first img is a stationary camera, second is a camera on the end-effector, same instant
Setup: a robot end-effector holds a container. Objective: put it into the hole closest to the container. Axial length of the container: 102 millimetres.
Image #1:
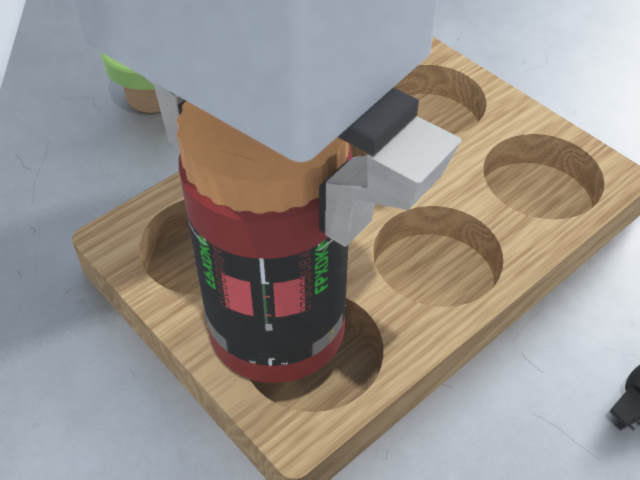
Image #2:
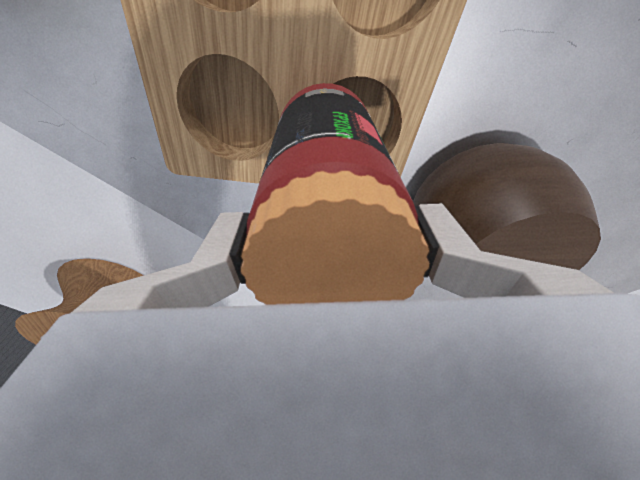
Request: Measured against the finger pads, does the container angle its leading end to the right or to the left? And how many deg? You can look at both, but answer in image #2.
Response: 0°
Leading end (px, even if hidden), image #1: [277, 326]
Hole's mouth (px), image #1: [312, 348]
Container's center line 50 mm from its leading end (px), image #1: [271, 240]
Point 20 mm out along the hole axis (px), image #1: [312, 317]
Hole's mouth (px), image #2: [353, 130]
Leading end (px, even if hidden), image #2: [324, 134]
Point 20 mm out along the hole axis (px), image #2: [358, 145]
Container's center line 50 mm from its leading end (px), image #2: [327, 178]
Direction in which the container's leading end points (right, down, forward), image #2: [-0.01, -0.66, 0.75]
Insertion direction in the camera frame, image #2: [-0.01, -0.66, 0.75]
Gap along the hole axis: 0.6 mm
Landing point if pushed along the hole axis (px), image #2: [324, 134]
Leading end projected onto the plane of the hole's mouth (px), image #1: [277, 327]
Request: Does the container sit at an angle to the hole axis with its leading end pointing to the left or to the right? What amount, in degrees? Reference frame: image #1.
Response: 0°
